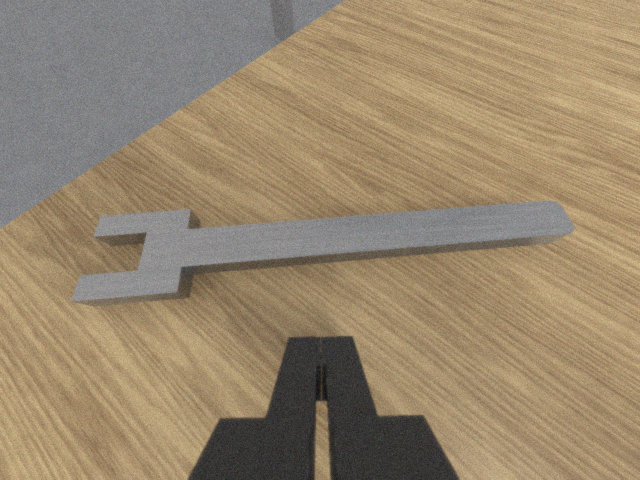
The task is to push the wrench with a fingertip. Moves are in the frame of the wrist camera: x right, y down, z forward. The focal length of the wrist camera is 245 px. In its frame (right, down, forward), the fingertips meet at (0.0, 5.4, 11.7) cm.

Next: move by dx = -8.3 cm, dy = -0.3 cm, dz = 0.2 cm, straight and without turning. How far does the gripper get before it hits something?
All the way
